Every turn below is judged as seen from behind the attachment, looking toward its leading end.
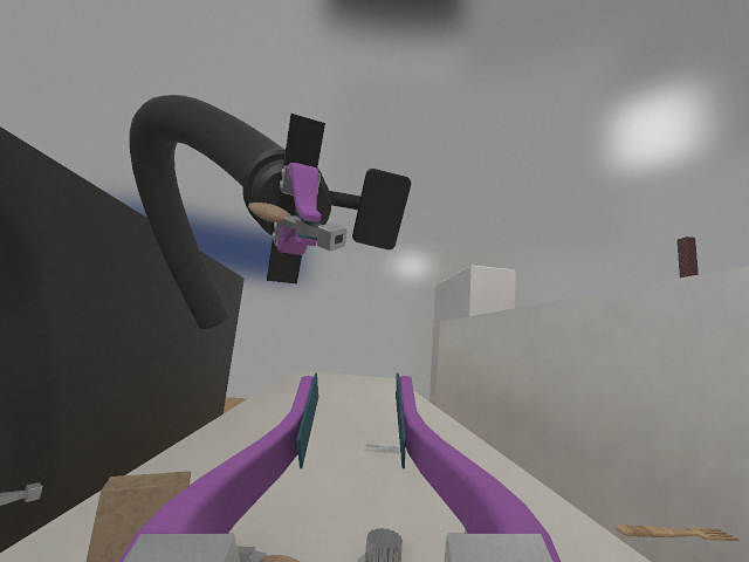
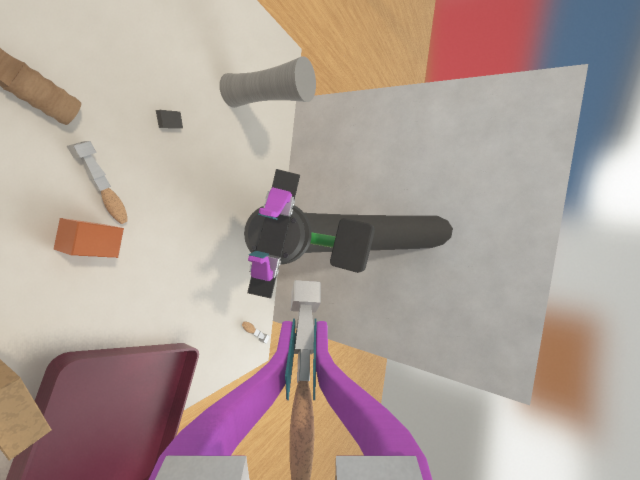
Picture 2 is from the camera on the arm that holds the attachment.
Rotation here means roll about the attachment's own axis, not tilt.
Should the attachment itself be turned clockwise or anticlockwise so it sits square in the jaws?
anticlockwise
